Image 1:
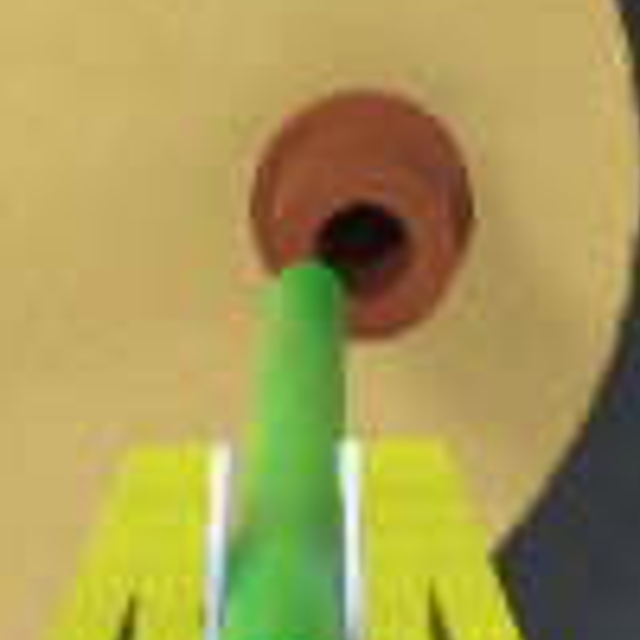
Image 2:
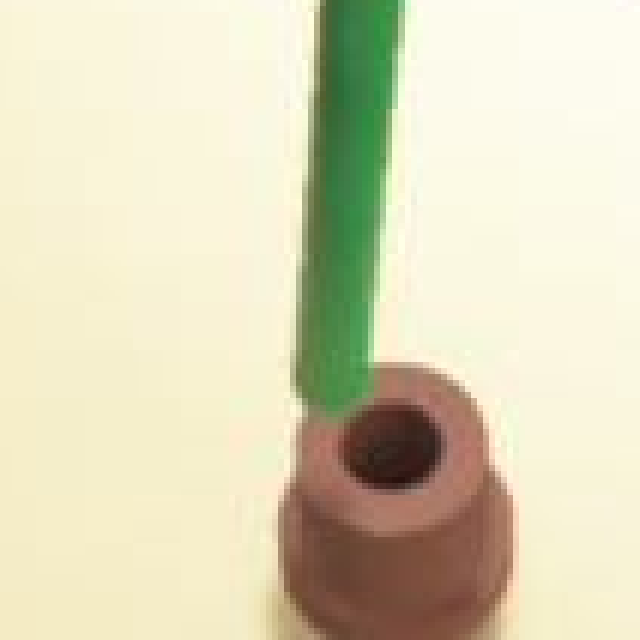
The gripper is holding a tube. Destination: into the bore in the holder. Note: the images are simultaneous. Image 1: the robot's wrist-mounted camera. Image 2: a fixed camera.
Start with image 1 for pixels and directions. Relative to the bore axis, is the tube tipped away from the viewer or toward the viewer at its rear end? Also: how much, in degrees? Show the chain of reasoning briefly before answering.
Tip at (307, 301)
50 mm back along its center line: (298, 433)
If it were straight, that would be at (298, 519)
The difference has a component of 83.9 px toward the viewer
At about 15.34 px/mm, that's 83.9 / 15.34 = 5.5 mm
Its rear end leans asin(5.5 / 50) = 6° that way, so its tip points away from the viewer
Final answer: 6° toward
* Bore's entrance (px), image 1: (363, 251)
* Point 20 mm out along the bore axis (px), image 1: (364, 320)
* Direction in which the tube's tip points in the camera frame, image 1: [-0.01, 0.07, 1.00]
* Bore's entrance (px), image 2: (391, 446)
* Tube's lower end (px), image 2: (329, 380)
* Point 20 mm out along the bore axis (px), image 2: (383, 312)
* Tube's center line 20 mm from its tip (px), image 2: (342, 226)
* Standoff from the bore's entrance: 6.5 mm
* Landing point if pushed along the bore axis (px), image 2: (333, 422)
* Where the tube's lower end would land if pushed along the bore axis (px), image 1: (308, 279)
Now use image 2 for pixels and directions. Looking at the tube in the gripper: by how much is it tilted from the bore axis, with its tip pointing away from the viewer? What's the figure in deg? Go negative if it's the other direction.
-4
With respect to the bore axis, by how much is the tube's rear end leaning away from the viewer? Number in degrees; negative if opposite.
4
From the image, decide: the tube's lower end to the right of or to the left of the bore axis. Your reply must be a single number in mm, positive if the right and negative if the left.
-4.4
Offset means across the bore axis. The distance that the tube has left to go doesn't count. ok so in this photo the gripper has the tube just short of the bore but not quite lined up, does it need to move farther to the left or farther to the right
farther to the right
